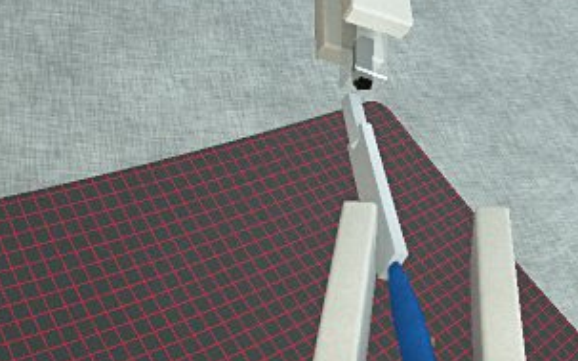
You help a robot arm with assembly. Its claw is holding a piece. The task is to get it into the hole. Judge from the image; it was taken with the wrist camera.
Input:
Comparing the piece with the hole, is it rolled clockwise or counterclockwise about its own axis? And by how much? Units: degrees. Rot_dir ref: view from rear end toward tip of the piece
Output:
Unclear from this view: somewhere between 9.0° clockwise and 25.0° counterclockwise. A closer look or another angle would help.
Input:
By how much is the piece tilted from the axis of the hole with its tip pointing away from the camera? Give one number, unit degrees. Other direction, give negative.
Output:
+15.0
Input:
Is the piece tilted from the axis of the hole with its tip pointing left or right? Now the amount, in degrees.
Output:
left, 9.4°
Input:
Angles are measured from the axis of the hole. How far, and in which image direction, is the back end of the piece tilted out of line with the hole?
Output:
9.4° to the right
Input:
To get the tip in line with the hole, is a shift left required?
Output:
no
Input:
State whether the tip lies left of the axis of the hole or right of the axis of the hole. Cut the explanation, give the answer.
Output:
left
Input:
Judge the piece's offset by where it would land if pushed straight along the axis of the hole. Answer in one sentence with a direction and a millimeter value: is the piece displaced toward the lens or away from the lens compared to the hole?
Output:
It is displaced 4.1 mm away from the lens.
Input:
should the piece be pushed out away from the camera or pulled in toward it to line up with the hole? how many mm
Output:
pulled in toward the camera, 4.1 mm
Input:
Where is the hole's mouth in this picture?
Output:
[362, 84]
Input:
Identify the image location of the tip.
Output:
[350, 100]
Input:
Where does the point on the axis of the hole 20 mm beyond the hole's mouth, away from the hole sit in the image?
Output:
[360, 173]
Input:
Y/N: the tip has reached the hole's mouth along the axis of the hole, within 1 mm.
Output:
yes
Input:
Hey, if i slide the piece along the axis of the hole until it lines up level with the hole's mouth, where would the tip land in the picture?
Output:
[350, 97]
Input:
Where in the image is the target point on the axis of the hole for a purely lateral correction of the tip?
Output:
[362, 86]
